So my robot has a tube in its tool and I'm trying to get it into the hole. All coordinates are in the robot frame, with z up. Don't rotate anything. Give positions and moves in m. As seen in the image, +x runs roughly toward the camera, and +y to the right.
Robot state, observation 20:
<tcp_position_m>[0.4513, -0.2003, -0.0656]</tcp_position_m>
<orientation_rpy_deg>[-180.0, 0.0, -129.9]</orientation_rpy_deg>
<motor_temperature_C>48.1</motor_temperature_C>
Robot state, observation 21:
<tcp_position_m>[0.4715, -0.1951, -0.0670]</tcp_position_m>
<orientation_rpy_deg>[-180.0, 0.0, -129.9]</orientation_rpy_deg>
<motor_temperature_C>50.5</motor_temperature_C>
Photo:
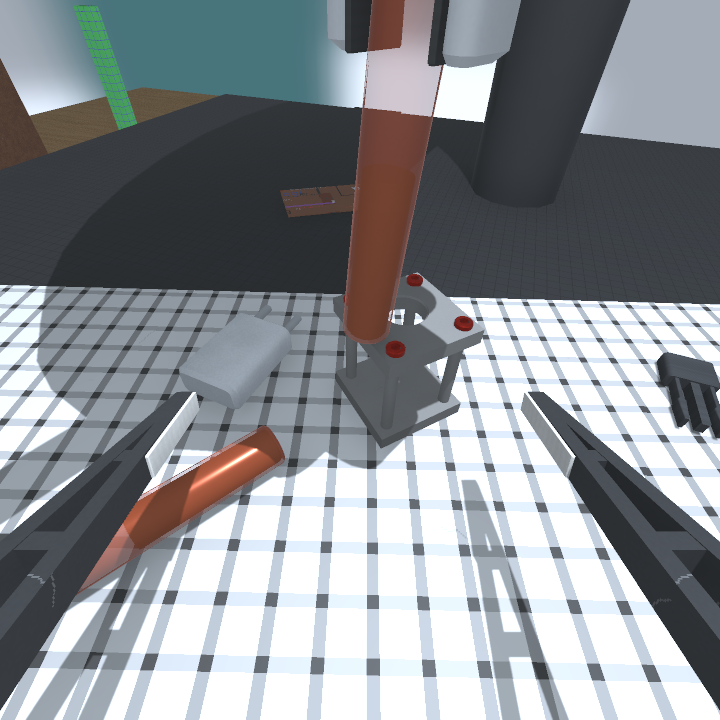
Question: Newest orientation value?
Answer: [-180.0, 0.0, -129.9]
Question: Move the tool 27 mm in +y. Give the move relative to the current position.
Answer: [0.0000, 0.0270, 0.0000]
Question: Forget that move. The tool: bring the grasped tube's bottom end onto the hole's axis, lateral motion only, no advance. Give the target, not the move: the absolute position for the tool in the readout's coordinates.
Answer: [0.4560, -0.1807, -0.0670]
